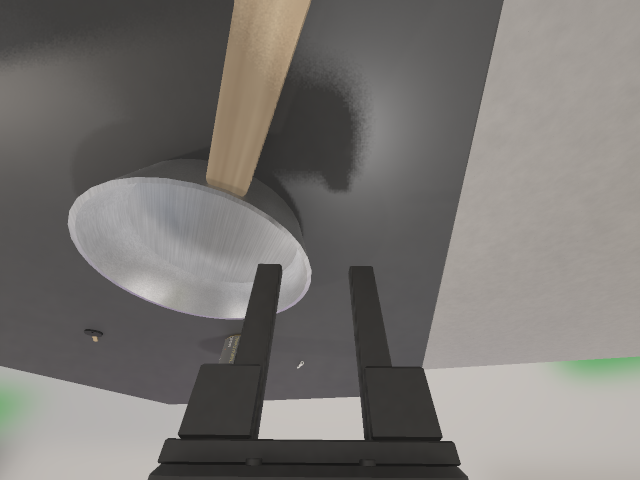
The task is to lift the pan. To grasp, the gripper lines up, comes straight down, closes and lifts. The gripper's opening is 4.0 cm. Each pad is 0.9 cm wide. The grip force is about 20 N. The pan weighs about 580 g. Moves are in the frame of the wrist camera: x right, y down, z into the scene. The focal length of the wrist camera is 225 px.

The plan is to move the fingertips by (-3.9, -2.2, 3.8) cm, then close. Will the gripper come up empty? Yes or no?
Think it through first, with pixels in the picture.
Open fingertips: (240, 233) and (292, 235)
Their height above the table: 2.1 cm
Way in: a finger hits the pan at (306, 257).
Answer: Yes

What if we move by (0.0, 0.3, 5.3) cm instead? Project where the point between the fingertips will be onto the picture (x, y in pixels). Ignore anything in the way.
(316, 264)

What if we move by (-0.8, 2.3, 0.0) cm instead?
(302, 307)
